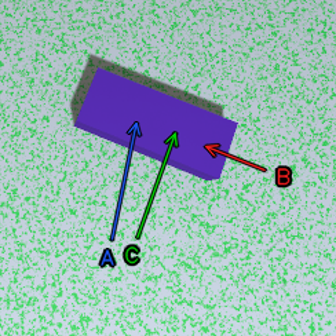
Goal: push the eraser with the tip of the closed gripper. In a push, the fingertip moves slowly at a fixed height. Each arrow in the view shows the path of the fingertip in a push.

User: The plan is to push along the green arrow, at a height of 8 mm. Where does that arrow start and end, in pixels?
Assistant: From (137, 237) to (175, 133)

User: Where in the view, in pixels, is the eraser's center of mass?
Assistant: (153, 124)

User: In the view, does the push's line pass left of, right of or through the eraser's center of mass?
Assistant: Right of it

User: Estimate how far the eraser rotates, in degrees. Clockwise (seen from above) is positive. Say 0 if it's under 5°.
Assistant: -30
